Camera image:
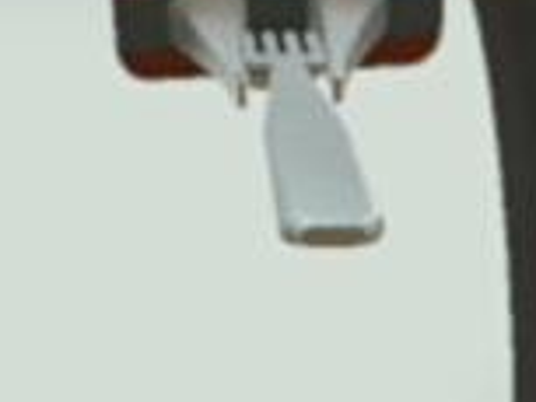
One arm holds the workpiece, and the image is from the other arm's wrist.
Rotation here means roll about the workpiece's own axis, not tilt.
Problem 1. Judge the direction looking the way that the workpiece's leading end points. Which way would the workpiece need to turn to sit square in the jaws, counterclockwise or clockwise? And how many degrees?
3° clockwise
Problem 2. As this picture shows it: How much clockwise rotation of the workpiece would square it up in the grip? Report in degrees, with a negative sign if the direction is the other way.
-3
